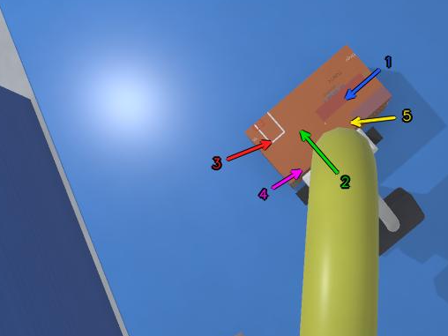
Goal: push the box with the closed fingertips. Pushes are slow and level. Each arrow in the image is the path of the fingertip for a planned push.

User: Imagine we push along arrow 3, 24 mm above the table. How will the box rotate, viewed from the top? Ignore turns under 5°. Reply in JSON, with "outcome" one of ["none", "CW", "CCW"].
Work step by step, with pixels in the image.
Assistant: The push goes from [227, 159] to [269, 142].
In the image, it goes mostly right.
The center of mass is at [318, 120].
The push's line passes through the center of mass.
Pushing right, through the center of mass, slides it with almost no turn.
Answer: {"outcome": "none"}
